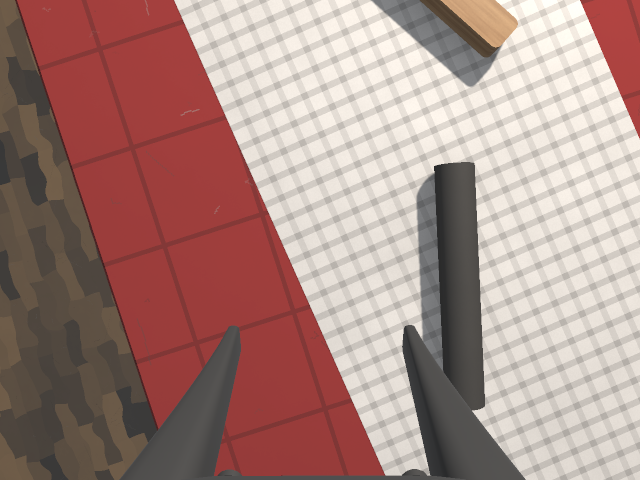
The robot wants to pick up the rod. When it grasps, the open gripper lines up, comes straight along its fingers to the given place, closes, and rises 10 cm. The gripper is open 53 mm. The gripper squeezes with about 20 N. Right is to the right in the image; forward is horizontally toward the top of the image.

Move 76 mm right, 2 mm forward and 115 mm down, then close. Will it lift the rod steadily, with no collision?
Yes
